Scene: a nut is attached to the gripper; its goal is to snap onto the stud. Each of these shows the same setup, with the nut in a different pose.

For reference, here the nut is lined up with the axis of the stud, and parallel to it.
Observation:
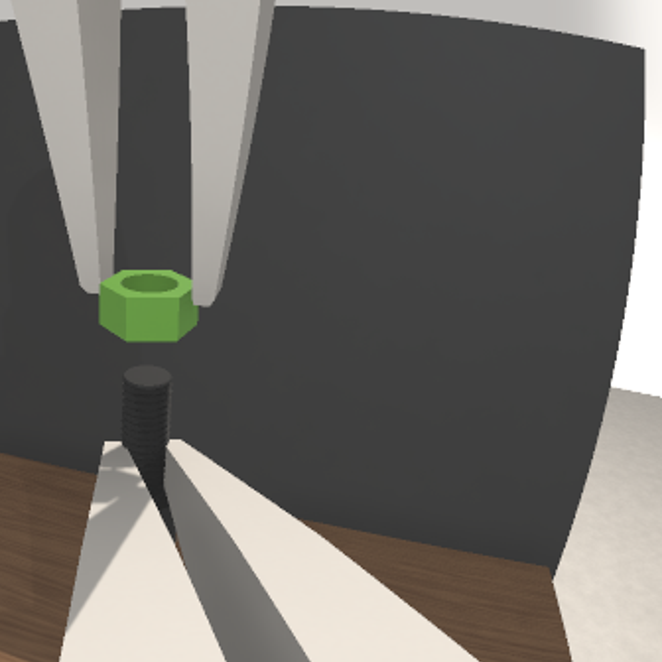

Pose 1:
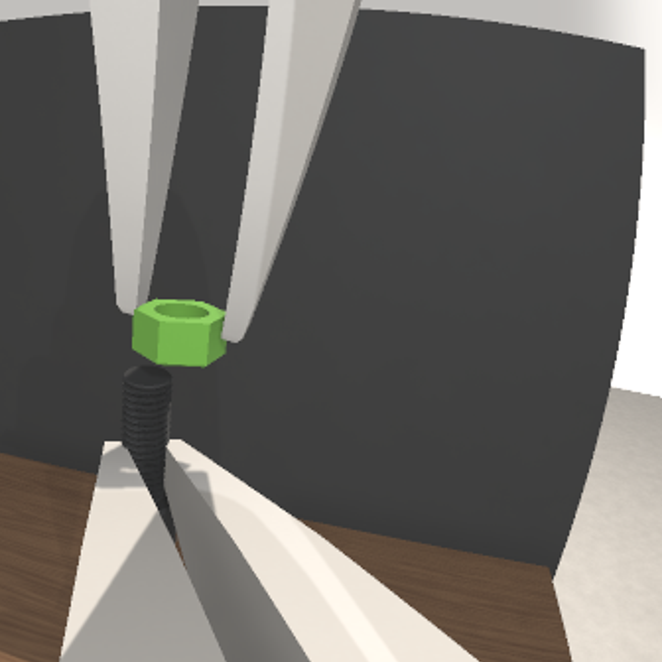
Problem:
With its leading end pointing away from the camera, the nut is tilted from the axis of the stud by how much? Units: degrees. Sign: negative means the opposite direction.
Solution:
-5

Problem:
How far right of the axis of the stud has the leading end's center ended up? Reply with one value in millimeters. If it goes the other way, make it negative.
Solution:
4.8

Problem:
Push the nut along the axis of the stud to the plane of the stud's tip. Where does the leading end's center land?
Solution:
(177, 370)

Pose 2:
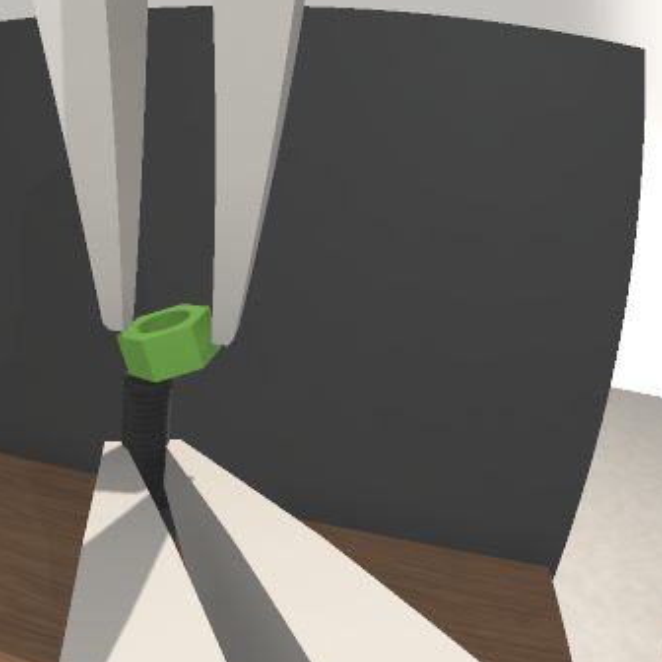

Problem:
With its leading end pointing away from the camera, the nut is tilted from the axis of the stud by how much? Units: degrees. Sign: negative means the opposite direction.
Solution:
-5

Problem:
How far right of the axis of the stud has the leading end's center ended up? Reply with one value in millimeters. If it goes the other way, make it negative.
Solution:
4.3

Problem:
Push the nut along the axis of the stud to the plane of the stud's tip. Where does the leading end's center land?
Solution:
(175, 378)

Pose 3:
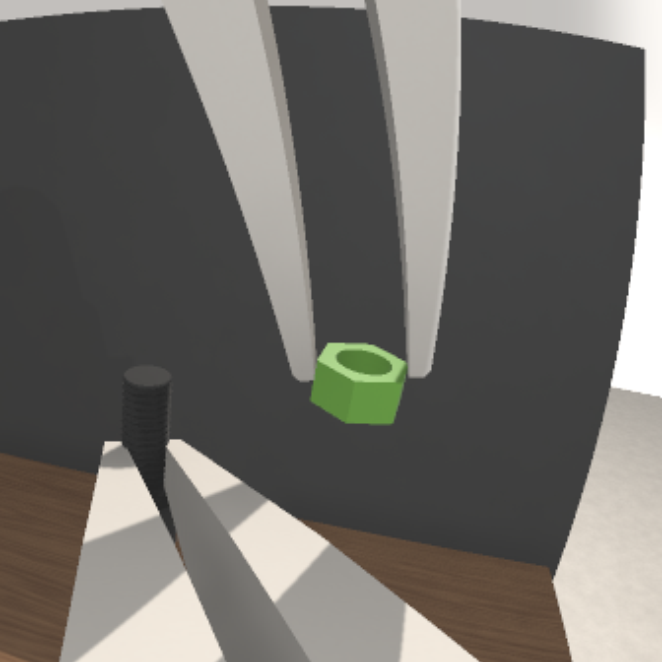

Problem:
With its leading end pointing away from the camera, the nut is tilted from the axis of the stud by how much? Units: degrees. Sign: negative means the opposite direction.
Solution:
0

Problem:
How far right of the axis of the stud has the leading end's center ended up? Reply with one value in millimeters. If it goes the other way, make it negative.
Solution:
32.4

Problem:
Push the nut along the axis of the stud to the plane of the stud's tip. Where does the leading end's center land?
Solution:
(355, 405)

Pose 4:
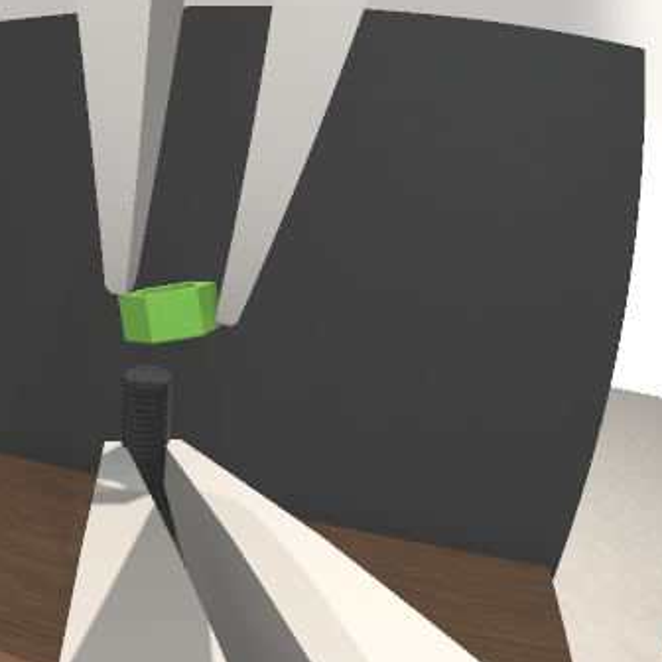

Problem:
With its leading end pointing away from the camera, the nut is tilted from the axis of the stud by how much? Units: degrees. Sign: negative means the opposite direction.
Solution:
-14

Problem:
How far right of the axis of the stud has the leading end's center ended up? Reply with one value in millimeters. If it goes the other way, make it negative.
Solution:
3.9

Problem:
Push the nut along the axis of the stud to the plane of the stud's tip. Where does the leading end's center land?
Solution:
(172, 379)

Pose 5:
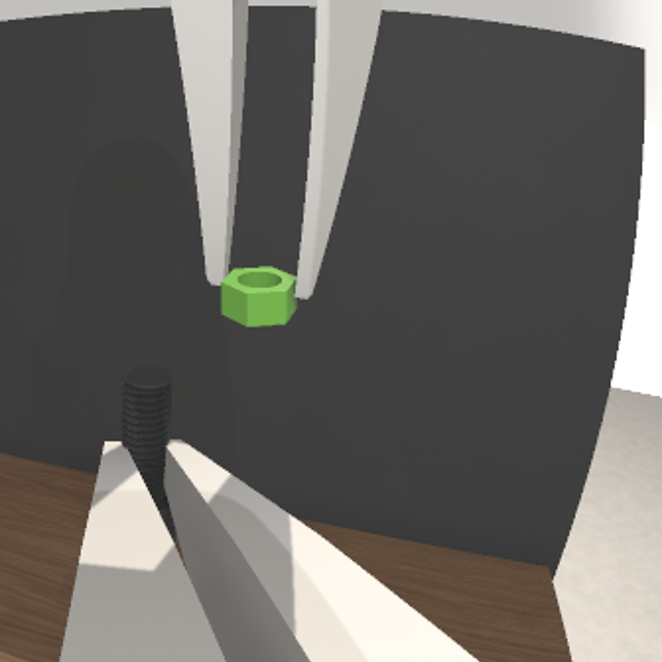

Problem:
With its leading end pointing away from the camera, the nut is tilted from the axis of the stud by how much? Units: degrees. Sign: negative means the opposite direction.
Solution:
3

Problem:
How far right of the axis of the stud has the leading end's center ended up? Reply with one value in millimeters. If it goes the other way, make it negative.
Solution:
18.6

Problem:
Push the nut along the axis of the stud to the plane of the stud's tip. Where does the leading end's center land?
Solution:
(259, 316)

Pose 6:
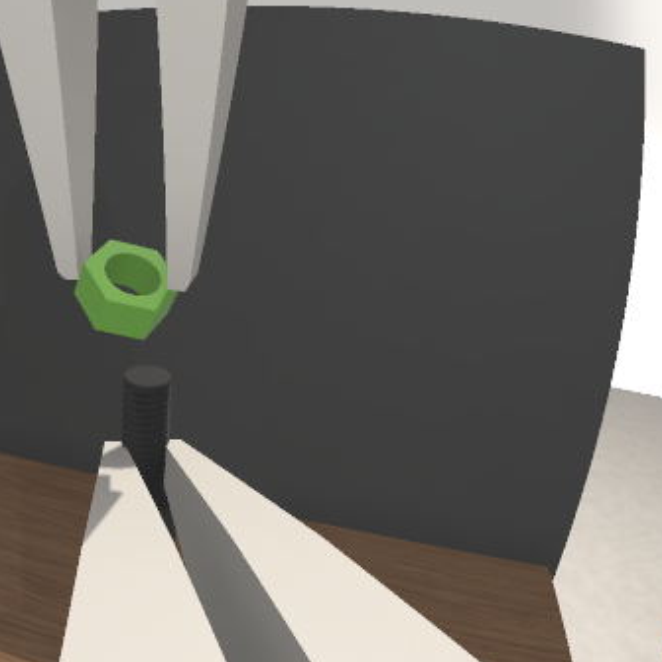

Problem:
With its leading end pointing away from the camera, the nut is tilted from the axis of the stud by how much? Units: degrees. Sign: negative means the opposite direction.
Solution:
26

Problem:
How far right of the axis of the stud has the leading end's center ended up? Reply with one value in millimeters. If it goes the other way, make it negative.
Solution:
-4.3

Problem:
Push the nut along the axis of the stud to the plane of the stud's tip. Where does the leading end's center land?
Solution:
(120, 369)

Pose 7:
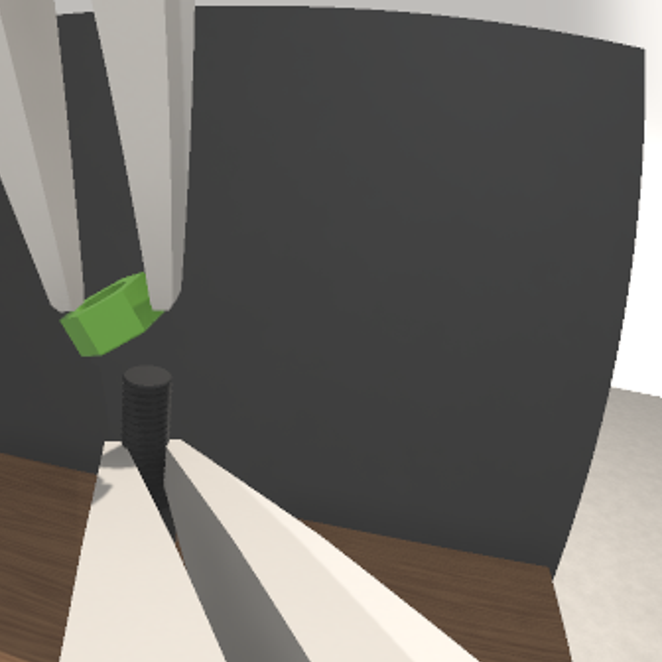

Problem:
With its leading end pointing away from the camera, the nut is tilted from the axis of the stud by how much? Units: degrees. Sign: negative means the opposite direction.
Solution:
-10

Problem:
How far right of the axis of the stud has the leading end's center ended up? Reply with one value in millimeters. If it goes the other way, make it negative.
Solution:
-3.7

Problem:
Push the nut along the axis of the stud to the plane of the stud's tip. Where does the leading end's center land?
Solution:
(123, 374)
